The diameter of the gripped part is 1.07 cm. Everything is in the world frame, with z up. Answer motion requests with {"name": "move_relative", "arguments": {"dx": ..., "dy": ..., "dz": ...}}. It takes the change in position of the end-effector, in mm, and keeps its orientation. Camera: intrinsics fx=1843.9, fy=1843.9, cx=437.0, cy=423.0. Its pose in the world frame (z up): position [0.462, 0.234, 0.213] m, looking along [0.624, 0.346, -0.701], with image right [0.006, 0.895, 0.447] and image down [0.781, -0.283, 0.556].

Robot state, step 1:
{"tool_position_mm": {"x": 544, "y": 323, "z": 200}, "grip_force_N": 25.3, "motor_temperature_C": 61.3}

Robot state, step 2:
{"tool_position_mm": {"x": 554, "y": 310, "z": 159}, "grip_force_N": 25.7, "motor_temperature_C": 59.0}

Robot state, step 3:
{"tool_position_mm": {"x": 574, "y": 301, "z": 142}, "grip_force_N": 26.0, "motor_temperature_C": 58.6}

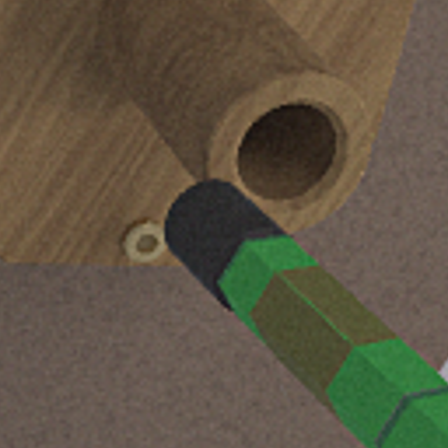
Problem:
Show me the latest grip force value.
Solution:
26.0 N

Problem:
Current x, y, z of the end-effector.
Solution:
{"x": 574, "y": 301, "z": 142}

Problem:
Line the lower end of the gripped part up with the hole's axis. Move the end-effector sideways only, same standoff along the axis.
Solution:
{"name": "move_relative", "arguments": {"dx": -5, "dy": 12, "dz": 0}}

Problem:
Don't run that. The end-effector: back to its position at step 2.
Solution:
{"name": "move_relative", "arguments": {"dx": -20, "dy": 9, "dz": 17}}
